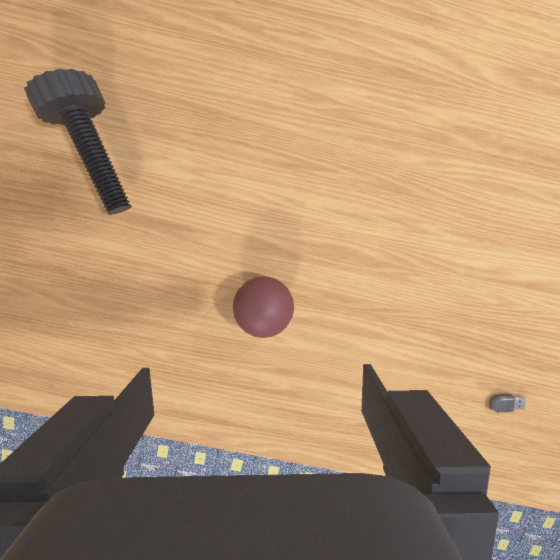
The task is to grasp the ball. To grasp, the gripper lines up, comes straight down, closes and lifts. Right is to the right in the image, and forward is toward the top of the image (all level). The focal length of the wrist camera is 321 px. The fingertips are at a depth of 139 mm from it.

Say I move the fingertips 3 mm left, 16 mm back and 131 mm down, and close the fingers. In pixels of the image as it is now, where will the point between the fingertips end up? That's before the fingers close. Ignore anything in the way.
(263, 321)

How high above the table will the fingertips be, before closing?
32 mm

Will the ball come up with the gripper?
Yes

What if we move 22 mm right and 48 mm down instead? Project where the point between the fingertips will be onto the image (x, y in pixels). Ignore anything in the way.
(300, 344)

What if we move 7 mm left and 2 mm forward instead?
(240, 384)

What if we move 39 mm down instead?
(261, 351)
